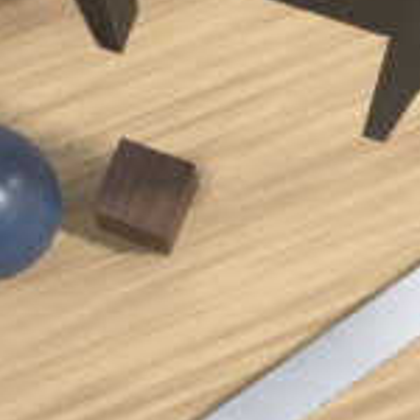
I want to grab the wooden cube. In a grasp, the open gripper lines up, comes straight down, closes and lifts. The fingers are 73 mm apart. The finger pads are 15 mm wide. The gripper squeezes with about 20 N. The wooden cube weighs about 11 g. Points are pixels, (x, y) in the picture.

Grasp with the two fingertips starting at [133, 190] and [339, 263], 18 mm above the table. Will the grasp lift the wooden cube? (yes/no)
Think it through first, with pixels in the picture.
Way in: a finger hits the wooden cube at [125, 200].
Answer: no
